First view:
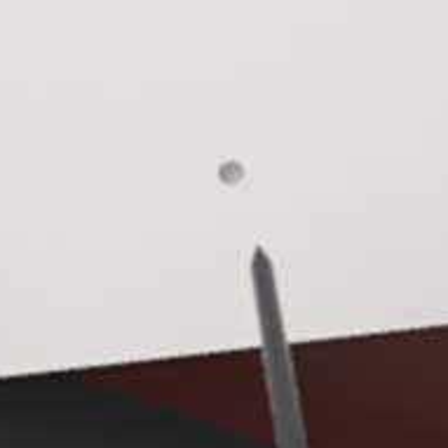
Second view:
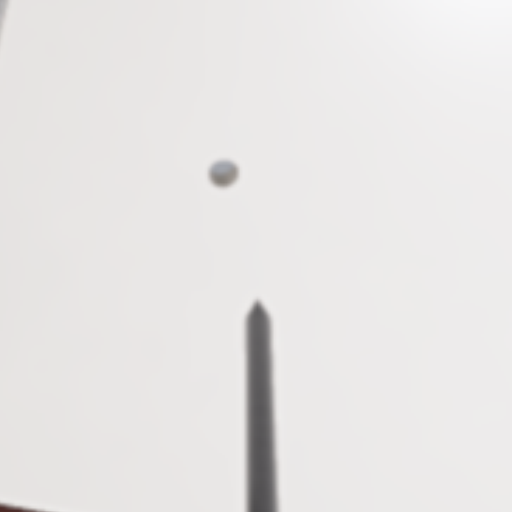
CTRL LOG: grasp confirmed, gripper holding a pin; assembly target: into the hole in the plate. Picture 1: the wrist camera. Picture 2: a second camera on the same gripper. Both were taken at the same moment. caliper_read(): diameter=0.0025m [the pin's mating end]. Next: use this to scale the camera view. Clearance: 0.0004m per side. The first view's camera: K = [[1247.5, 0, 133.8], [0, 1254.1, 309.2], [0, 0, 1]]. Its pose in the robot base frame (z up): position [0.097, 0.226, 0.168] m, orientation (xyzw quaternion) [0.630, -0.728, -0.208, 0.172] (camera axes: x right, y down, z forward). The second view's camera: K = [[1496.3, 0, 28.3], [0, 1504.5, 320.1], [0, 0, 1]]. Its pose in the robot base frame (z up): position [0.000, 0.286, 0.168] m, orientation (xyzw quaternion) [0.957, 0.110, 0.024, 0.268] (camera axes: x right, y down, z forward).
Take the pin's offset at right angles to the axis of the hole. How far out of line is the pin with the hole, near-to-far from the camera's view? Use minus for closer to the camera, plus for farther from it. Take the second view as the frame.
+2.3 mm

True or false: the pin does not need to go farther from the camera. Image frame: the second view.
True

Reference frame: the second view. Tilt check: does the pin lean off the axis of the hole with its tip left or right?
right

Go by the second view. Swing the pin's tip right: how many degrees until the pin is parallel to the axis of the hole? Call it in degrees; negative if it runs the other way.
-6

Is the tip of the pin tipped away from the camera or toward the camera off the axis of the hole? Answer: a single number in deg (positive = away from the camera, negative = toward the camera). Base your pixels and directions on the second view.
2
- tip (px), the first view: (257, 245)
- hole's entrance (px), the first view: (231, 172)
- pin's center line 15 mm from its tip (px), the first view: (272, 334)
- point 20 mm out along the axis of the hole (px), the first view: (241, 252)
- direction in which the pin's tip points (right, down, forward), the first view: [-0.02, -0.60, 0.80]
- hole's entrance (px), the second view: (223, 173)
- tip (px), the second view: (257, 300)
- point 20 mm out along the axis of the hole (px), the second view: (245, 270)
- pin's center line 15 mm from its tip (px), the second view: (259, 392)
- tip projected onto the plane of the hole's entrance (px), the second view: (232, 192)
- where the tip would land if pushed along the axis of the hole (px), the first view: (244, 159)
